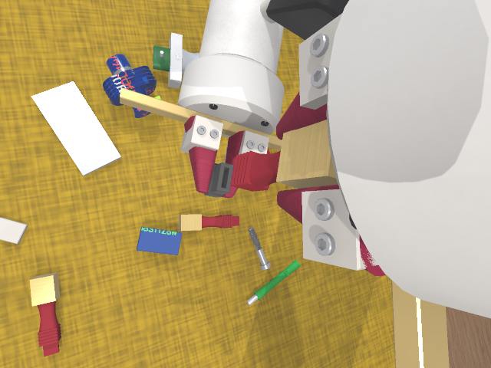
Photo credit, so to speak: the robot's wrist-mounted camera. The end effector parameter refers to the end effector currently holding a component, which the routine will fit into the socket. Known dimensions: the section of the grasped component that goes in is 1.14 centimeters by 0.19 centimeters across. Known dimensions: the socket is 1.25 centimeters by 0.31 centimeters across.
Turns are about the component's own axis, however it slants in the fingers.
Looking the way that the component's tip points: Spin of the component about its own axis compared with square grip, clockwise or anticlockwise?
Clockwise
